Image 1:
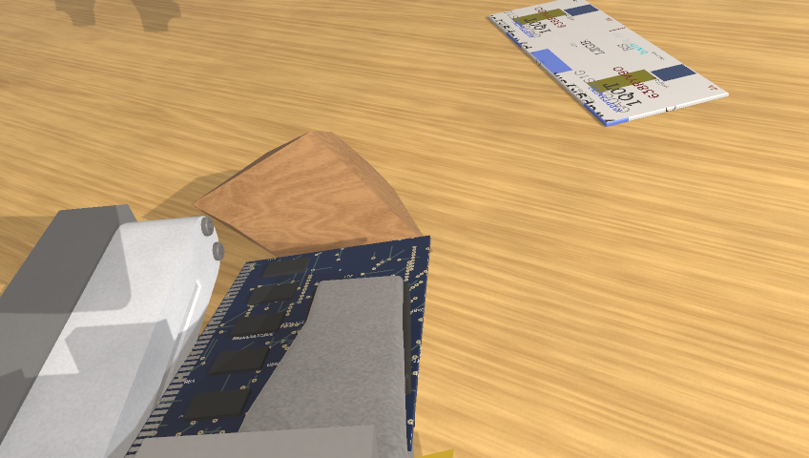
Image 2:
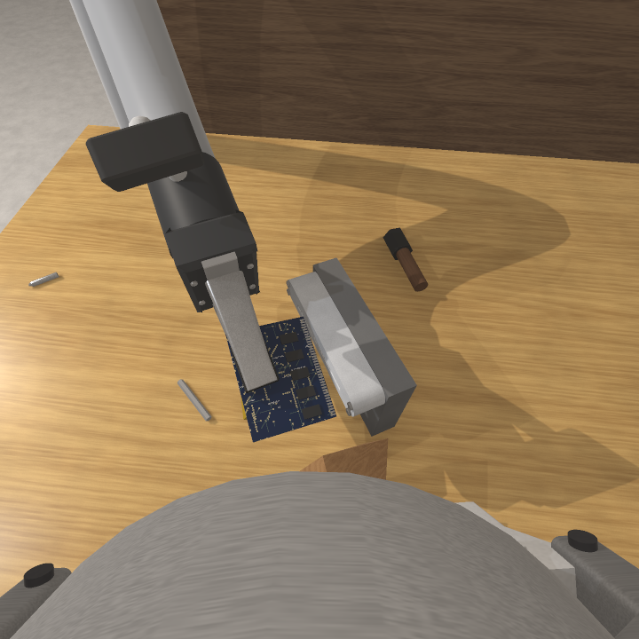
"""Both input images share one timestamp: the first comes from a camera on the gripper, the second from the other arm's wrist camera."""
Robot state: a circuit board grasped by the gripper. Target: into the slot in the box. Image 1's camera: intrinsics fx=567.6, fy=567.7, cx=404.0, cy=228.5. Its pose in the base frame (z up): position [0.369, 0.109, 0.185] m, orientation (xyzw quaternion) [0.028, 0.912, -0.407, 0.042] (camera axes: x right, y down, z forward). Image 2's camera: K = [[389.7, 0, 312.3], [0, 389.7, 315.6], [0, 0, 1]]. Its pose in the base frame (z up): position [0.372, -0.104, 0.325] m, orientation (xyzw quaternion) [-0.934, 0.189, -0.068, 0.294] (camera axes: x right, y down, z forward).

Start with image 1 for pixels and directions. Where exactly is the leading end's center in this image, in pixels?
(197,343)
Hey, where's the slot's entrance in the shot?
(157,405)
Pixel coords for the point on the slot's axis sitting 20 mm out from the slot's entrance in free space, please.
(238,399)
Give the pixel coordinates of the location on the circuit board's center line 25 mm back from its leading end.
(286,333)
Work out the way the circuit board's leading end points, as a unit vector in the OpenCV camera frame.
[-0.97, 0.15, 0.17]
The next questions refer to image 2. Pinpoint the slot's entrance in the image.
(317,344)
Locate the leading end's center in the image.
(319,364)
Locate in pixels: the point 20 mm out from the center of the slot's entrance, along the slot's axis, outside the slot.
(292,353)
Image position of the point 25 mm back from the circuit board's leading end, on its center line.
(287,372)
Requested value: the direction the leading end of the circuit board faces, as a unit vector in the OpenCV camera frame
[0.93, -0.20, 0.31]
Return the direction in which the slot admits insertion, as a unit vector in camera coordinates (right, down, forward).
[0.92, -0.31, 0.24]
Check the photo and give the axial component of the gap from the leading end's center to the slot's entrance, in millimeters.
6
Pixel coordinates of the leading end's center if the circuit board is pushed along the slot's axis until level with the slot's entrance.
(326,361)
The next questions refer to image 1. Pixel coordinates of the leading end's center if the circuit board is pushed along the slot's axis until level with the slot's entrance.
(175,345)
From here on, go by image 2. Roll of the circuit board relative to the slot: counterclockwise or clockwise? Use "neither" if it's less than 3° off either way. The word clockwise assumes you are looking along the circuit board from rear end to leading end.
clockwise
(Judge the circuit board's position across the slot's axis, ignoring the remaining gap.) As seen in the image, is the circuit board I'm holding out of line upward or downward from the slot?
downward
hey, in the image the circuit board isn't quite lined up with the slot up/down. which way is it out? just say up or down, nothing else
down
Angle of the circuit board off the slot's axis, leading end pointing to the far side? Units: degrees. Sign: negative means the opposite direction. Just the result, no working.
+5
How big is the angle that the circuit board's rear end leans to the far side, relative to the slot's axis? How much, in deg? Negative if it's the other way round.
-5
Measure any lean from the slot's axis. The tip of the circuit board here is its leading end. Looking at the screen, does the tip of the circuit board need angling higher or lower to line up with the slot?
Higher
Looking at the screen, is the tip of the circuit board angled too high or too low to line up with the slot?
Too low
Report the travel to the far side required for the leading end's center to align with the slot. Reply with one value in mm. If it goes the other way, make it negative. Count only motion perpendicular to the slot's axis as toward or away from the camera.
+9
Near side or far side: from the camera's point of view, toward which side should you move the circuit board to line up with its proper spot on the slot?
Far side
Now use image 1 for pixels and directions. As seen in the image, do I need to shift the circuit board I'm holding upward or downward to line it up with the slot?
downward
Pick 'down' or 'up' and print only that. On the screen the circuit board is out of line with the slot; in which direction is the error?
up
